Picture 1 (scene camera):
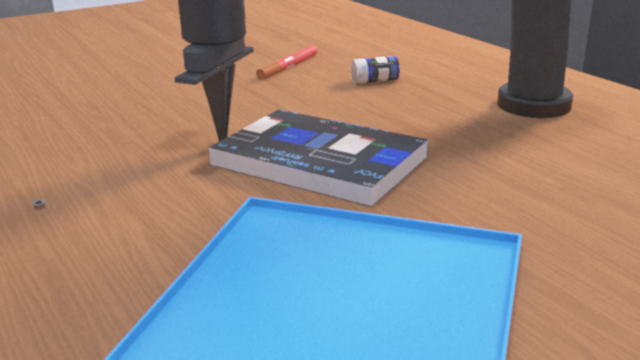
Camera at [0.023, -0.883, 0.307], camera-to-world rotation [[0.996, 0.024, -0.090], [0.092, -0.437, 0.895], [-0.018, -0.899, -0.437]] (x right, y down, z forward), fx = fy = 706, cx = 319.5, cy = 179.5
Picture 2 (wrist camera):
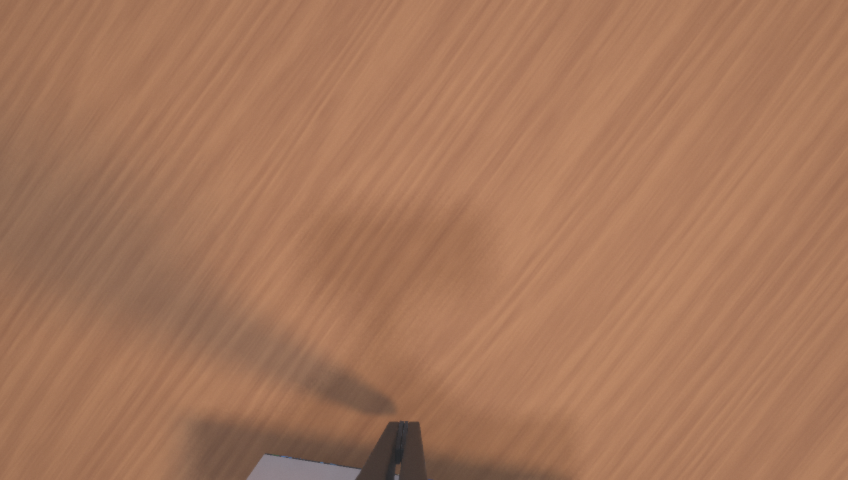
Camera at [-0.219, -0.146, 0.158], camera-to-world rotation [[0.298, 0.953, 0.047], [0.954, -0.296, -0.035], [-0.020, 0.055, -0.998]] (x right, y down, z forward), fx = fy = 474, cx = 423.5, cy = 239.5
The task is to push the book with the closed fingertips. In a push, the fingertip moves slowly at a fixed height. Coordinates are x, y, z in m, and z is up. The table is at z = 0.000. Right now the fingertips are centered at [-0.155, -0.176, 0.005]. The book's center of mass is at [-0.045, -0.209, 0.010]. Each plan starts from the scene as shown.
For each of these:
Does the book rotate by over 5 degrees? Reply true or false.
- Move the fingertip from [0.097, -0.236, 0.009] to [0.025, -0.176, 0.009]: true
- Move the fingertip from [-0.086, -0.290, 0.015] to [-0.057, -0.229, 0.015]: false
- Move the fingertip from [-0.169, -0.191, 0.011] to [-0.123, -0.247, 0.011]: true
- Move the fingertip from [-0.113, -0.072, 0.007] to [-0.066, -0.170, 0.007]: true
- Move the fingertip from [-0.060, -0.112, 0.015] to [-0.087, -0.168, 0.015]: true
